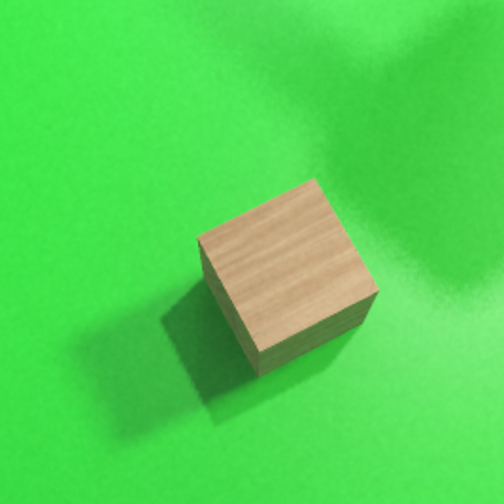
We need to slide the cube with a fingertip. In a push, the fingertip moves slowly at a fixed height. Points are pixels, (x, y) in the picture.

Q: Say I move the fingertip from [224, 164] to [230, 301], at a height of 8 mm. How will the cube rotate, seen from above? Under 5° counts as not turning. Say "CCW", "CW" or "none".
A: CCW

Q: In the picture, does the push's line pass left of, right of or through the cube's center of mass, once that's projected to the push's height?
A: Left of it

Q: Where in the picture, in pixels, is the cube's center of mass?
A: [284, 282]
